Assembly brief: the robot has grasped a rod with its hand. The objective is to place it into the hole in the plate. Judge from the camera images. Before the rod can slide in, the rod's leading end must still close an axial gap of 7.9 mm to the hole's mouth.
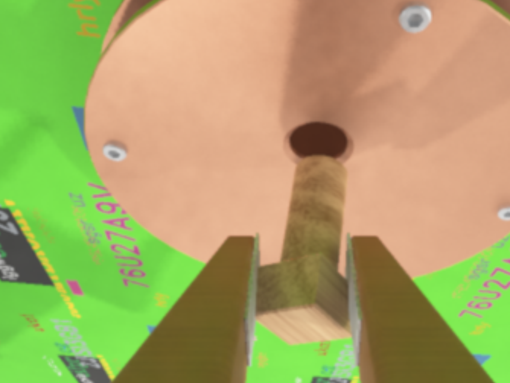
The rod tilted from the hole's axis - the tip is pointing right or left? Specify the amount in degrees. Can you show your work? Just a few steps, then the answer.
Tip at [321, 173]
30 mm back along its center line: [307, 276]
If it were straight, that would be at [316, 276]
The difference has a component of 8.8 px left
At about 4.4 px/mm, that's 8.8 / 4.4 = 2.0 mm
Its tail end leans asin(2.0 / 30) = 4° that way, so its tip points right
Answer: 4 deg right
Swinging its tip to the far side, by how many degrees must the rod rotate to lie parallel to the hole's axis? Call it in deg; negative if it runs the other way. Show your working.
If it were straight, the rod would be seen about 51° from end-on
It's seen about 51° from end-on
Its tail end leans 51 - 51 = 0°
Answer: 0
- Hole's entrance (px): [318, 147]
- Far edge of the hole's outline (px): [317, 166]
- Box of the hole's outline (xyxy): [288, 125, 347, 166]
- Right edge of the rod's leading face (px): [347, 176]
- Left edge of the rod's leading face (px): [294, 171]
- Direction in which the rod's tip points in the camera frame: [0.12, -0.86, 0.50]
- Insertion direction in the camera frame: [0.05, -0.86, 0.51]
